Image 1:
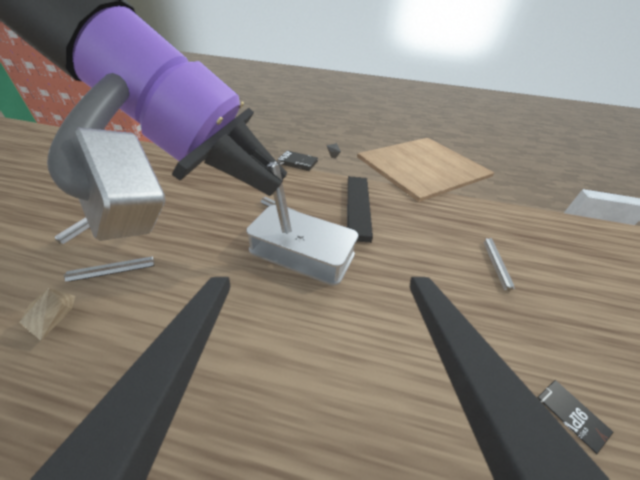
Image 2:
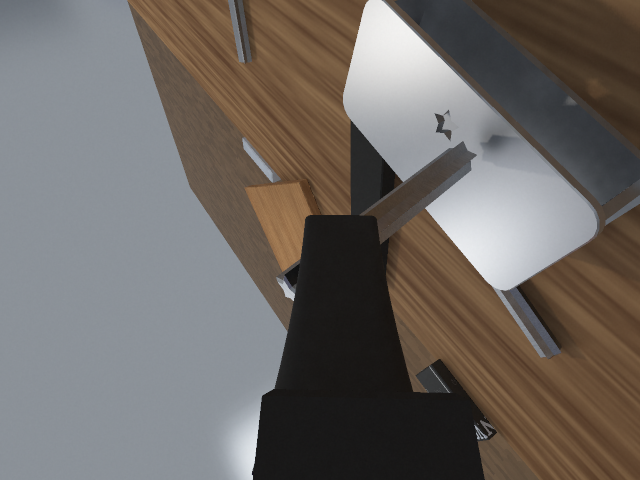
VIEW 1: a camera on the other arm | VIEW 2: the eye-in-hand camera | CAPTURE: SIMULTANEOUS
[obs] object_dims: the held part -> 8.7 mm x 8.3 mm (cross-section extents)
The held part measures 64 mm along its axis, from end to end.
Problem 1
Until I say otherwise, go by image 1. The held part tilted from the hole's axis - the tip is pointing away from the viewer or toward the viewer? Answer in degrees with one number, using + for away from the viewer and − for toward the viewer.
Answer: -2
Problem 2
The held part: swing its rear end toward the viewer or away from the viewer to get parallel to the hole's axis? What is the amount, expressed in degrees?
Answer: Toward, 2°
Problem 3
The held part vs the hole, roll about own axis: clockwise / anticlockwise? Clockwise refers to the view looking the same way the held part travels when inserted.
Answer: Anticlockwise
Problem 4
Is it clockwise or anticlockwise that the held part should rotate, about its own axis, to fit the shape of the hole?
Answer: Clockwise
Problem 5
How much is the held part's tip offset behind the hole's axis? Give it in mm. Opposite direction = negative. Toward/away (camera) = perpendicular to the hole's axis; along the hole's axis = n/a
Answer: 4
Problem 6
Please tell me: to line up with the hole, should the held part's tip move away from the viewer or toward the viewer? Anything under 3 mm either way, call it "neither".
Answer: Toward
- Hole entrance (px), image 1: (299, 238)
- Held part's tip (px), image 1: (287, 231)
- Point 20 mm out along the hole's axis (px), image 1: (300, 220)
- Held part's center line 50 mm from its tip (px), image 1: (276, 180)
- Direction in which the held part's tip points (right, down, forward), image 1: [0.09, 0.75, 0.66]
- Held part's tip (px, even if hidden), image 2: (464, 155)
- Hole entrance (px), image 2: (445, 124)
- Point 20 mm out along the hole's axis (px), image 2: (393, 150)
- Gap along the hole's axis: 4 mm
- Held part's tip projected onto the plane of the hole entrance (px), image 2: (474, 149)
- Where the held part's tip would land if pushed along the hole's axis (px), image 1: (287, 235)
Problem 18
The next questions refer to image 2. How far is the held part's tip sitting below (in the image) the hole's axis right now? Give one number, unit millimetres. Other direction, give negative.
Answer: 10
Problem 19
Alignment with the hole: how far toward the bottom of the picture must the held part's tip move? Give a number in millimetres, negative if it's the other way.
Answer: -10
